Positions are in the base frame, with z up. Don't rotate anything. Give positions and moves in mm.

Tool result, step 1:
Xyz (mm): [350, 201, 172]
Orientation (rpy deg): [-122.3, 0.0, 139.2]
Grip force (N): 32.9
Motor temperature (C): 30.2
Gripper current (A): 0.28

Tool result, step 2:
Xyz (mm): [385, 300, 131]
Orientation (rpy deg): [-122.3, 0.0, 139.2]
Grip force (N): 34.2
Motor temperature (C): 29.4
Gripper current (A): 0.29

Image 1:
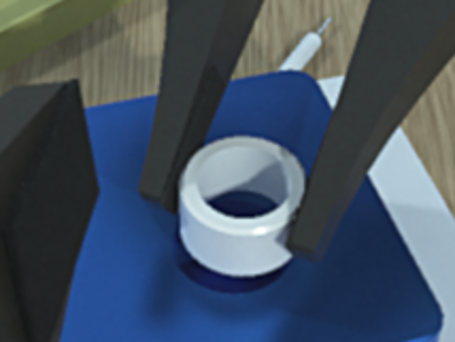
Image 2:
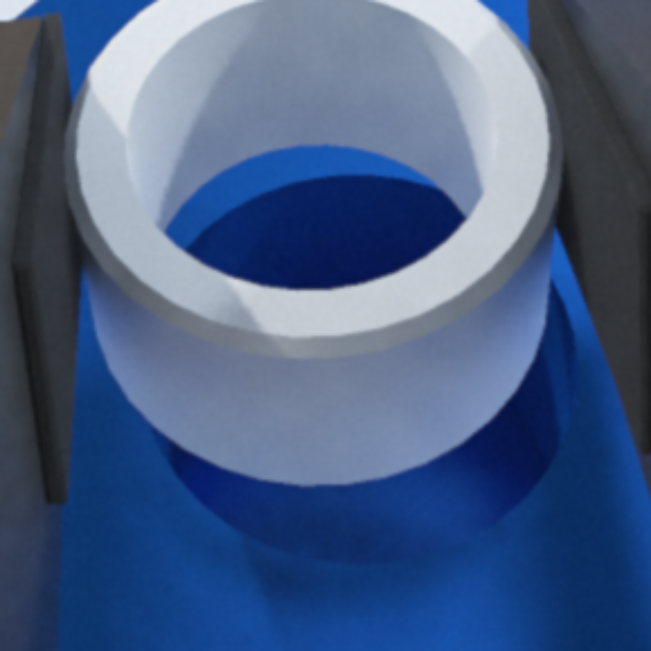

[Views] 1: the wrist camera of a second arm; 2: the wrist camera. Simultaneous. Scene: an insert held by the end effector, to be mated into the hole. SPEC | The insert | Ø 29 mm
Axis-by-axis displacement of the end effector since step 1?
[35, 99, -41]

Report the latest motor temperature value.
29.4 C

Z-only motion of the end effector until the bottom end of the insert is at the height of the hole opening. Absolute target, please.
[385, 300, 121]

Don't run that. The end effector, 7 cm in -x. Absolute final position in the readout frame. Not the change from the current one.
[315, 300, 131]
